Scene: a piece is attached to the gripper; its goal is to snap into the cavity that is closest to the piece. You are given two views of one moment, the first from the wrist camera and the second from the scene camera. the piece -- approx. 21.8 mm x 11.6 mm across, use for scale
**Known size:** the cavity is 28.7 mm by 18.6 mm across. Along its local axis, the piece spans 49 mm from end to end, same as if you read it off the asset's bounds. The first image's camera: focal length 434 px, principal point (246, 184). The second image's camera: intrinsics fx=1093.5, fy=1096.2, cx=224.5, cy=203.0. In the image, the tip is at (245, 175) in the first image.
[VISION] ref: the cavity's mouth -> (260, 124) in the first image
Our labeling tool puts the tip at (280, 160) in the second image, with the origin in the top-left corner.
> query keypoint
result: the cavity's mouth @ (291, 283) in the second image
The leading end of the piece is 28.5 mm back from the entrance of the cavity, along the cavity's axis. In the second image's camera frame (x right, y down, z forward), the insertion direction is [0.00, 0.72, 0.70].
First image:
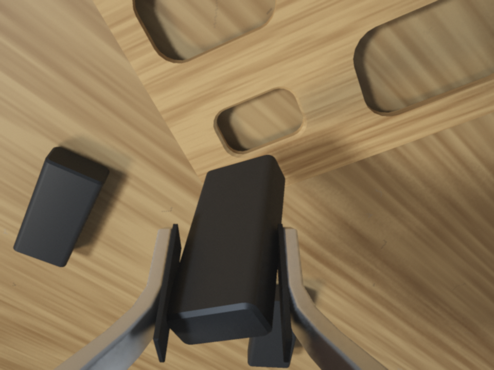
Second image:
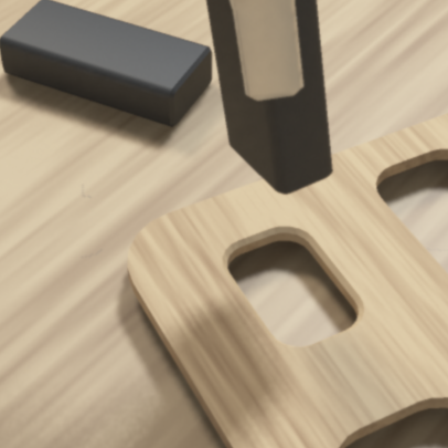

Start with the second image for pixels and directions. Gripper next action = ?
Tilt the piece's rear end 8 deg right and 6 deg towards the camera, pivoting on its tip. Move the piece 3.5 mm right and 4.6 mm towards the camera. Then guide it straight in.

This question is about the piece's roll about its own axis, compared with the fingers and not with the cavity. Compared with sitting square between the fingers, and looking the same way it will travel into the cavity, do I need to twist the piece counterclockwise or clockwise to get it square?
clockwise

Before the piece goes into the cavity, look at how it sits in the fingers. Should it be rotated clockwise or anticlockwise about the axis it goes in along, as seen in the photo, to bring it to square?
It should be rotated clockwise.

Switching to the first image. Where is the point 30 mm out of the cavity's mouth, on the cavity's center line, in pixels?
(263, 170)

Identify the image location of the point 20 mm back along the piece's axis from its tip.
(236, 225)

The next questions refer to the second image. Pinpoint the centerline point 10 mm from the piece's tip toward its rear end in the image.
(274, 114)

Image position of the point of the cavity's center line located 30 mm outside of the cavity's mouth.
(298, 172)

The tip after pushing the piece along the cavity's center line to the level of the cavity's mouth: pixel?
(275, 265)

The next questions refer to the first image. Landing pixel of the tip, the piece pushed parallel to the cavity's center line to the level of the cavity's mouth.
(245, 131)
